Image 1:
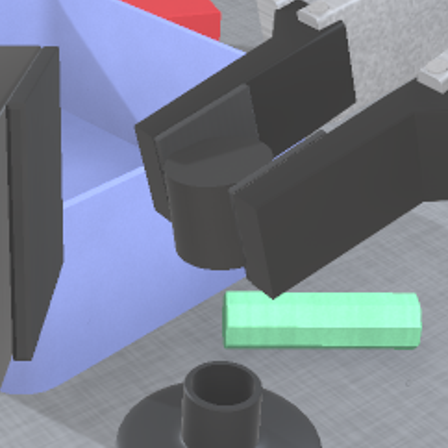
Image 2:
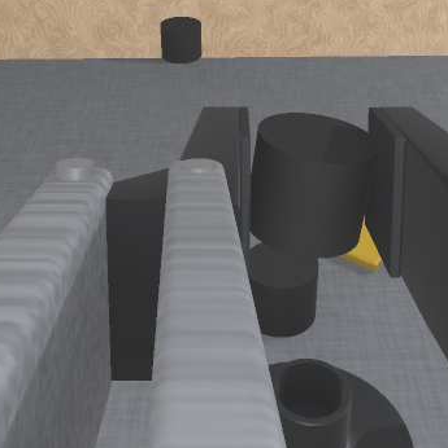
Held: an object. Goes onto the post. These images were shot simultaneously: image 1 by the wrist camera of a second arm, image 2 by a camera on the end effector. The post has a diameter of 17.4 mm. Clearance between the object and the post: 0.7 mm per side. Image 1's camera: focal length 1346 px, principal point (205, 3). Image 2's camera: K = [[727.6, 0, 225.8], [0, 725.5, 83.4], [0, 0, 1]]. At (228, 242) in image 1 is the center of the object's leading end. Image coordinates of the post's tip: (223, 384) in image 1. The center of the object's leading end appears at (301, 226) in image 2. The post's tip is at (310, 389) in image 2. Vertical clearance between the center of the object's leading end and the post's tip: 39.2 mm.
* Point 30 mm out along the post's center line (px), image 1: (230, 268)
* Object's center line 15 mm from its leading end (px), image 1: (220, 177)
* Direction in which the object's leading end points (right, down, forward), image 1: [0.12, 0.93, 0.34]
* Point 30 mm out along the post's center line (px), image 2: (317, 276)
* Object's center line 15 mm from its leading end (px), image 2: (314, 155)
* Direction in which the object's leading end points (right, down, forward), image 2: [-0.13, 0.93, 0.33]
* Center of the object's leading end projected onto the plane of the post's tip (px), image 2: (294, 375)
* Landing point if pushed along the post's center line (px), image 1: (219, 397)
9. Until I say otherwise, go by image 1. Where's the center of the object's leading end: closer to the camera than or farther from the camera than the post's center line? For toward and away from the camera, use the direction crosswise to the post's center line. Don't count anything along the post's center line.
Closer
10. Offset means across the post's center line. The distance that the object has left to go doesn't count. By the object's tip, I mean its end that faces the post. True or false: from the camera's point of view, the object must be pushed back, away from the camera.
True
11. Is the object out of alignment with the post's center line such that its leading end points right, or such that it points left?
Right
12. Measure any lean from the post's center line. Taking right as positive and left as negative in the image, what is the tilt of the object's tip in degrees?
10°
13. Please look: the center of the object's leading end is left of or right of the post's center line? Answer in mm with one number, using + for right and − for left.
-0.7
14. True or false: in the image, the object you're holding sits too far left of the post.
True
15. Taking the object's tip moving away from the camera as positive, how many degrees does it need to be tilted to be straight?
2°
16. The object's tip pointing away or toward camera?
toward
